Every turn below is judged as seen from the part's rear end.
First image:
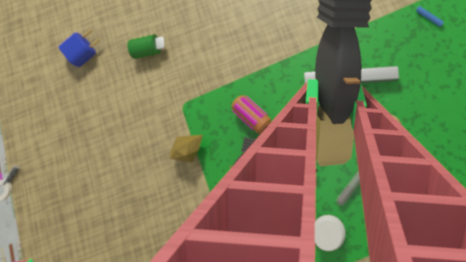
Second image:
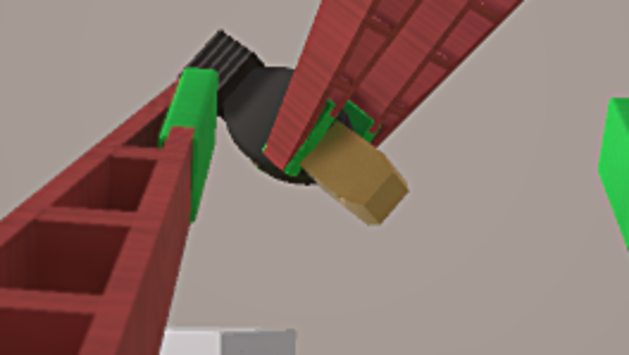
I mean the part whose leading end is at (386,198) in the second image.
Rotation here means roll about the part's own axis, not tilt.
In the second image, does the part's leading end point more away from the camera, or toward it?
Toward
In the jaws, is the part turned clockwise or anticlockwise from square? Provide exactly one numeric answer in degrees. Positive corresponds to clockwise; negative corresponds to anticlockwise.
-17.0
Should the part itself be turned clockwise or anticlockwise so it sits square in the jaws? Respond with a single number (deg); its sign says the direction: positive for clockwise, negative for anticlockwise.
+17.0
